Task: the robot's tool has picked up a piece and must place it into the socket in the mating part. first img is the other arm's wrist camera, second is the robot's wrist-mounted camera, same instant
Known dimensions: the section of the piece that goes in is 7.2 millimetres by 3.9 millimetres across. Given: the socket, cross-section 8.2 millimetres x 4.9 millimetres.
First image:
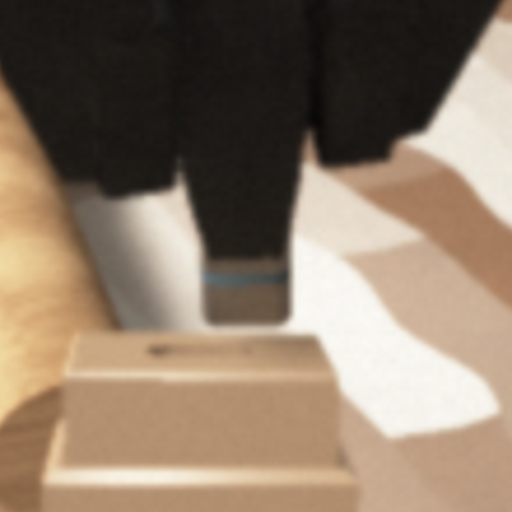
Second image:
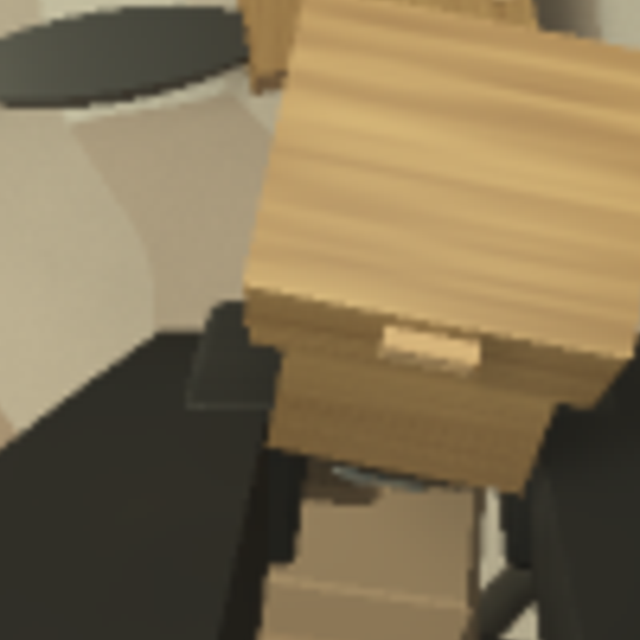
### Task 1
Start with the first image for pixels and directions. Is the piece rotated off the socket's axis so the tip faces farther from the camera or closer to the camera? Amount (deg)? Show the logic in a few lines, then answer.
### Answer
If it were straight, the piece would be seen about 80° from end-on
It's seen about 57° from end-on
Its tail end leans 80 - 57 = 23° closer to the camera, so its tip points farther from the camera
Answer: 23° farther

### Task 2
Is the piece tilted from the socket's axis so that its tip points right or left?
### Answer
right

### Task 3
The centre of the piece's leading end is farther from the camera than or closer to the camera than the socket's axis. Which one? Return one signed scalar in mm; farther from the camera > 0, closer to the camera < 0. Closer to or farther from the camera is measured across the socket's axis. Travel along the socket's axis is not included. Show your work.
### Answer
The first image: tip at (247, 315), socket at (199, 351)
The second image: tip at (387, 457), socket at (324, 469)
Let g be the gap along the axis, d the offset away from the first image's camera, and s the offset to the right in the first image
s ≈ 3.7 mm
In the first image it looks 2.8 mm out along the axis: 0.98 g + 0.19 d = 2.8
In the second image it looks 1.6 mm out along the axis: 0.51 g + 0.86 d + 0.05 s = 1.6
Solving: g = 2.9 mm, d = -0.1 mm
Answer: -0.1

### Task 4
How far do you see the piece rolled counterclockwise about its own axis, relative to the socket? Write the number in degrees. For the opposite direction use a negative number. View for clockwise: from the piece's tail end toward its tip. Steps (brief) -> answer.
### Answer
Across its tip, its midline runs from (201, 315) to (293, 314)
Matched to the socket, that would run from (201, 317) to (293, 313)
So it's rolled about 4° clockwise
Answer: -4

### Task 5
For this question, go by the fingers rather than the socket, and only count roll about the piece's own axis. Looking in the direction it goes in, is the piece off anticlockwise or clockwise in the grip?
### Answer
clockwise

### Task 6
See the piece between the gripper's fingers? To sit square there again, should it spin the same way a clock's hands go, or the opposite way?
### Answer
It should spin the opposite way to a clock's hands, by 10°.

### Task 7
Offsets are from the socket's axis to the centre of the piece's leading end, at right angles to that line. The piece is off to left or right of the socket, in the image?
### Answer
Right

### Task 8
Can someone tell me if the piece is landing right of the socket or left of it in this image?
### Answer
It's landing right of it.
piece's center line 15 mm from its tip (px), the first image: (242, 144)
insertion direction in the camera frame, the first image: [-0.01, 0.99, 0.15]
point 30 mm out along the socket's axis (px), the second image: (388, 190)
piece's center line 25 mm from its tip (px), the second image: (404, 394)
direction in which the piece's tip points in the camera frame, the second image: [-0.02, 0.32, 0.95]
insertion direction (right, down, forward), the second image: [-0.12, 0.66, 0.74]
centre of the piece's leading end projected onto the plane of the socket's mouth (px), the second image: (381, 479)
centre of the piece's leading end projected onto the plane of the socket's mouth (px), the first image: (246, 351)

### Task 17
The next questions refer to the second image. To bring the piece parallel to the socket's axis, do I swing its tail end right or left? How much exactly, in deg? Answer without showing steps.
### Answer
1° right
